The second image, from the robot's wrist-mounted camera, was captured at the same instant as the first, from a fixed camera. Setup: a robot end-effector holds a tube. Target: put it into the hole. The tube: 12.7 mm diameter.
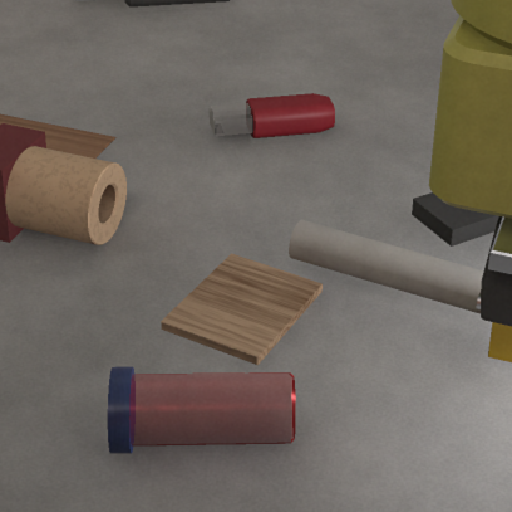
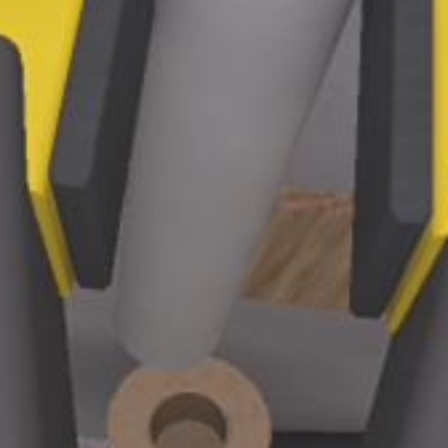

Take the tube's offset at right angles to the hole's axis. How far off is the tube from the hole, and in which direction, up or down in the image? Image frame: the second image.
1.1 mm down
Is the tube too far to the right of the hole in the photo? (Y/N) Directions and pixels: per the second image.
N
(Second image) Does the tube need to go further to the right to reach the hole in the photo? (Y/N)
Y
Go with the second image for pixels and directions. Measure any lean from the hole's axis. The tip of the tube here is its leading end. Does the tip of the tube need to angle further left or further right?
Further right
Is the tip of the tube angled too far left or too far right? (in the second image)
Too far left
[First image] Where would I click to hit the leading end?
[297, 238]
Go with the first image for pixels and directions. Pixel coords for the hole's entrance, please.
[108, 204]
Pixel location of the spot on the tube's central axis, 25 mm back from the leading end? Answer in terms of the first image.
[370, 260]
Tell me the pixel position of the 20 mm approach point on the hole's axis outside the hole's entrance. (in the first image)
[164, 216]
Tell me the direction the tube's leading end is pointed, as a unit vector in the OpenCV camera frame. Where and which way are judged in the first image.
[-0.92, -0.25, 0.31]
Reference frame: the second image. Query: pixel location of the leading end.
[168, 318]
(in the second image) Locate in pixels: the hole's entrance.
[188, 426]
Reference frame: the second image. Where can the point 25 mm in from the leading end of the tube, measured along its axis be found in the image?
[188, 240]
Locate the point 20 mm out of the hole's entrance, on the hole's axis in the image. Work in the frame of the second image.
[187, 399]
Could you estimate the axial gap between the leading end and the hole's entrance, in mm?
64.8
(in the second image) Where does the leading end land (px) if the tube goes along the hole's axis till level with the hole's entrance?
[176, 432]
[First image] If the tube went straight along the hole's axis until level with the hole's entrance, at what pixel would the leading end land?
[111, 198]
